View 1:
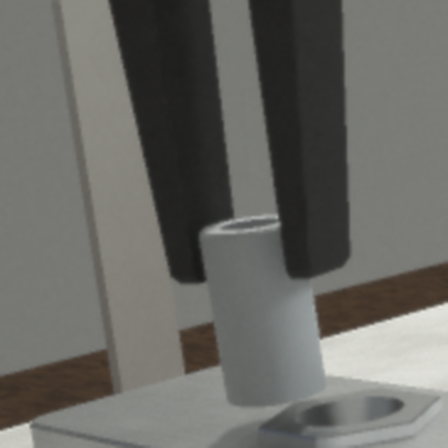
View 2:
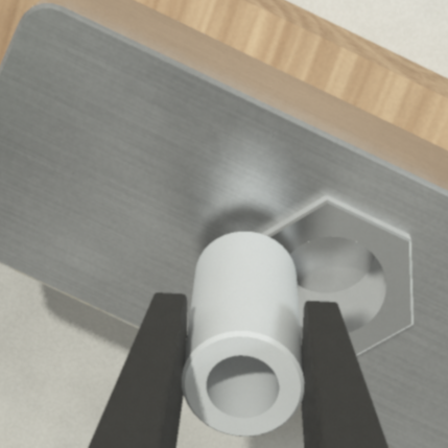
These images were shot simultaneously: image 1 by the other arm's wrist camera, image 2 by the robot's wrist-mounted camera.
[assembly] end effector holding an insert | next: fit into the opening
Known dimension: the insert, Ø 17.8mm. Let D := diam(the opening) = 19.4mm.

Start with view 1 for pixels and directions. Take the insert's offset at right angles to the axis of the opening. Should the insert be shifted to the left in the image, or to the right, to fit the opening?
It should be shifted to the right.
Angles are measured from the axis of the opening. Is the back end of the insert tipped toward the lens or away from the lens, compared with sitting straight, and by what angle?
Toward the lens, 2°
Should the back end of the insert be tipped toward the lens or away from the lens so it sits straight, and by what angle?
Away from the lens, 2°
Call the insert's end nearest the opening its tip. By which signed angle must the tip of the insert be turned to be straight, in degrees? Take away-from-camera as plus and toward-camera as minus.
-2°
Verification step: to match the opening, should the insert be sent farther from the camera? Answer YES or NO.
NO
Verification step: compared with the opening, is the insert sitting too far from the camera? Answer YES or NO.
YES
